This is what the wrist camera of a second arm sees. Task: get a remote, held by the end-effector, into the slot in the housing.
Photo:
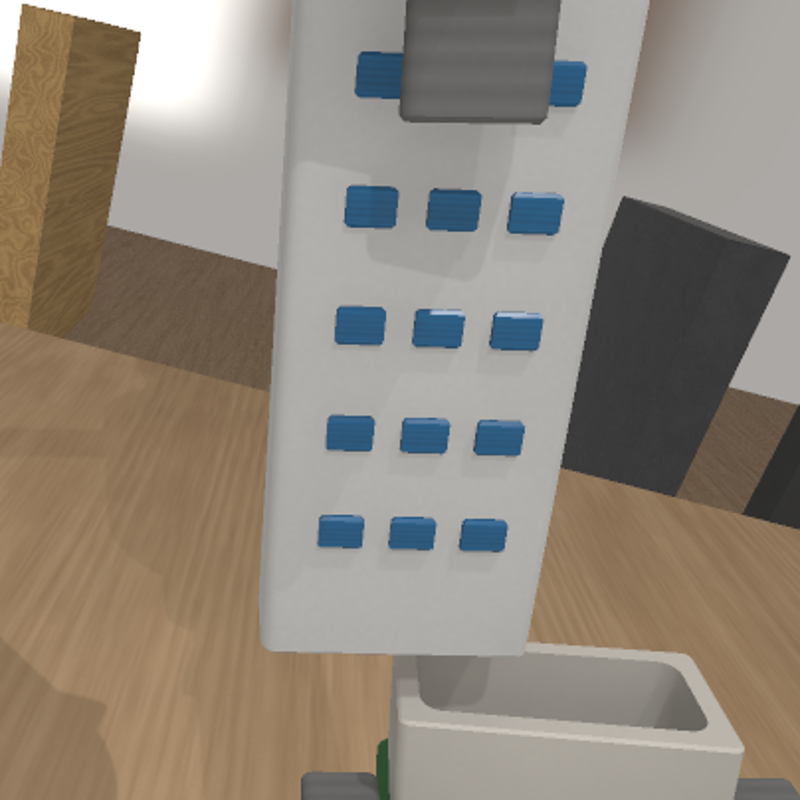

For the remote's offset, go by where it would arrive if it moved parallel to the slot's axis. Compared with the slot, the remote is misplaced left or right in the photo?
Left

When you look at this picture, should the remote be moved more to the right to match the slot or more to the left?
right

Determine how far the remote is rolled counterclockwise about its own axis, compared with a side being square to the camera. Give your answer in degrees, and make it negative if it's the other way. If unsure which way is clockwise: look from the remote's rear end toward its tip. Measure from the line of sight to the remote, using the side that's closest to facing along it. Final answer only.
+14

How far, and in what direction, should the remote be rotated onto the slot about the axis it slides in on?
9 degrees clockwise

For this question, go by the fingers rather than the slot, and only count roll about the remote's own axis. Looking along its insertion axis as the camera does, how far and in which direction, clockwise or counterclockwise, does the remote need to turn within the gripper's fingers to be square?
It needs to turn 9° clockwise in the fingers.

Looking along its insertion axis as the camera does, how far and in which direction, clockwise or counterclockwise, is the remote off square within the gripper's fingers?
It's 9° counterclockwise off square in the fingers.

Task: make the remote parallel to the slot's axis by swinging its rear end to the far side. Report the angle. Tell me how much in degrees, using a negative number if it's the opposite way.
+2

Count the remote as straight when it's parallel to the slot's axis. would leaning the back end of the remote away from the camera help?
yes

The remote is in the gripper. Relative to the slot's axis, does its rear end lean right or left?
Right

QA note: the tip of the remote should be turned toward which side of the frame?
Right

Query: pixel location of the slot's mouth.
(553, 685)

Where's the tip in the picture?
(387, 626)

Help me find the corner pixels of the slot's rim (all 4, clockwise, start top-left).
(415, 643), (675, 662), (714, 733), (420, 709)

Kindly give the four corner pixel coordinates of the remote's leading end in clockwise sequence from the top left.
(261, 598), (497, 603), (524, 657), (264, 651)

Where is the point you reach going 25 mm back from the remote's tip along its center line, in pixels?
(408, 446)

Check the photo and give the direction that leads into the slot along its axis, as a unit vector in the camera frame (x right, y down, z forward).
[0.00, 0.95, 0.32]

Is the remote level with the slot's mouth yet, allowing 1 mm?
No

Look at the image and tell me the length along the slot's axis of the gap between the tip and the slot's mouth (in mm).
7.5

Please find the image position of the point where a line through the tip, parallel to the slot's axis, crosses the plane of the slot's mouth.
(384, 676)
